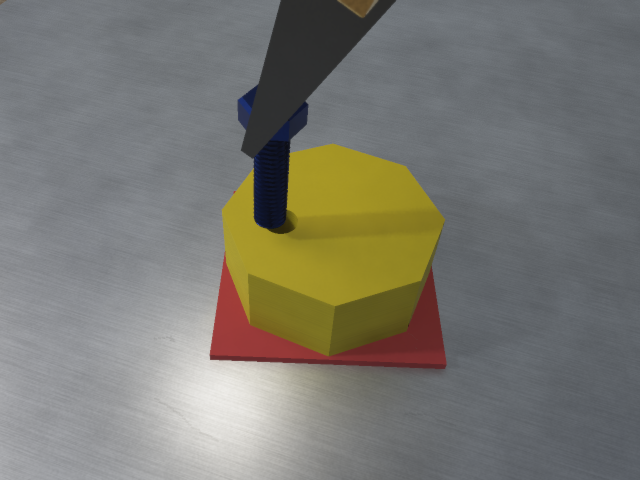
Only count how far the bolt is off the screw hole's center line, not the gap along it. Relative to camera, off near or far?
Near

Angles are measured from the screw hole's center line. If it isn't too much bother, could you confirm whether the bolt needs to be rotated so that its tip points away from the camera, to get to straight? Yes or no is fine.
Yes

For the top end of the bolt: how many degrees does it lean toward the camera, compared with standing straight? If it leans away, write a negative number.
-2.0°

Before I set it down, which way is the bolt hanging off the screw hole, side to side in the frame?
Left

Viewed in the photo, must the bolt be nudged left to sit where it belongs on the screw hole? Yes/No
No
